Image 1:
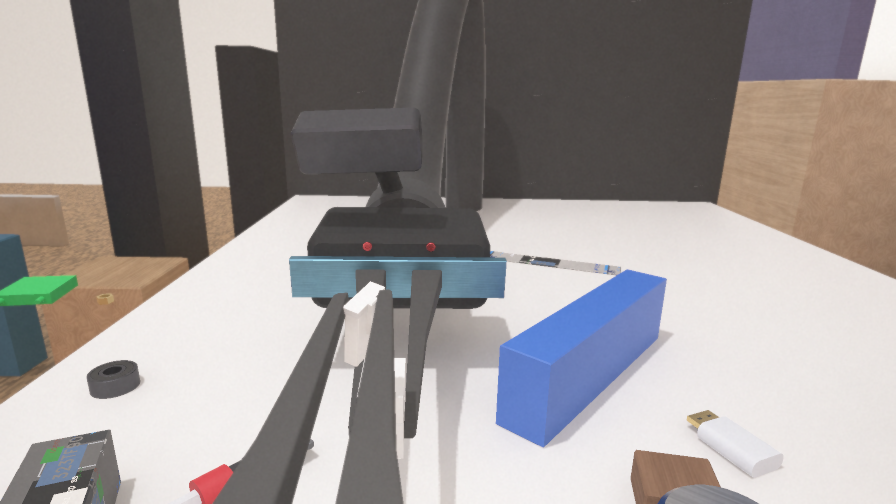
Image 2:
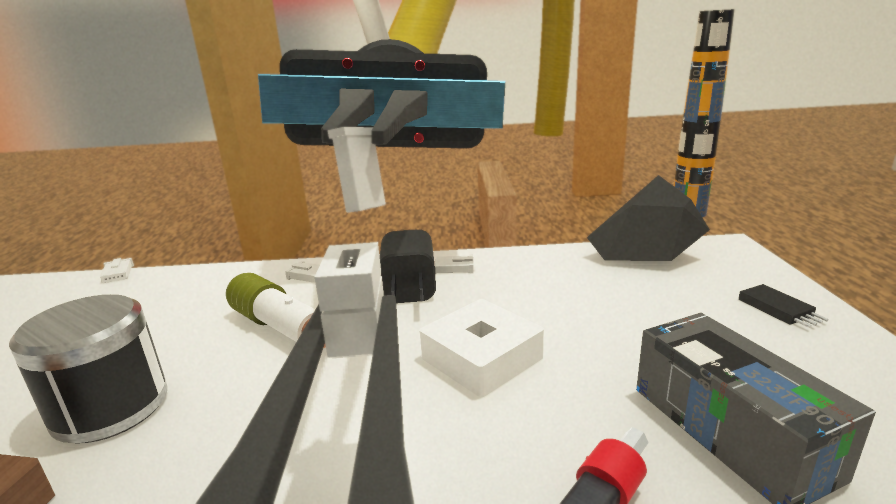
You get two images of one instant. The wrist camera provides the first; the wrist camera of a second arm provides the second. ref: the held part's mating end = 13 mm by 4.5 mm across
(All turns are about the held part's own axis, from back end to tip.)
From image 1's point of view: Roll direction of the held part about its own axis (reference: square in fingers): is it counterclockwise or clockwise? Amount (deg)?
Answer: Clockwise, 28 degrees
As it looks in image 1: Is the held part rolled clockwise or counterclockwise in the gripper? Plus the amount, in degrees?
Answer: Clockwise, 28 degrees
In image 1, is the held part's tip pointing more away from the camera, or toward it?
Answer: Away
